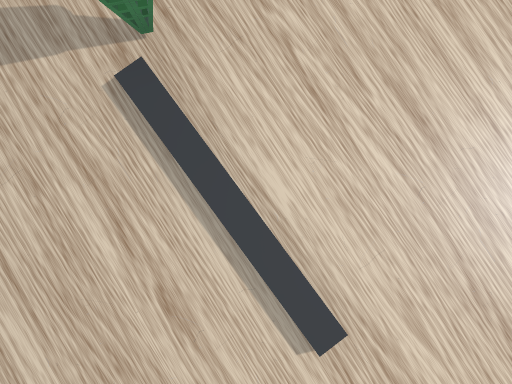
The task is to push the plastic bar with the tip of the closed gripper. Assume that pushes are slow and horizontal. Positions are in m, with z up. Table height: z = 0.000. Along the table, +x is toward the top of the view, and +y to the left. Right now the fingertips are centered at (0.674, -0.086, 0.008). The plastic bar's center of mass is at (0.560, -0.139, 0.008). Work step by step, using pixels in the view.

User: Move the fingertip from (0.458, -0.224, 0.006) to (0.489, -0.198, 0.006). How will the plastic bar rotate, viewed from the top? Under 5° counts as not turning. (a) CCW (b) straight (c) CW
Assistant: Center of mass: (228, 202)
Path: (370, 375) to (325, 320)
The line of the push goes through the center of mass.
That leaves almost no lever to turn it.
Answer: b
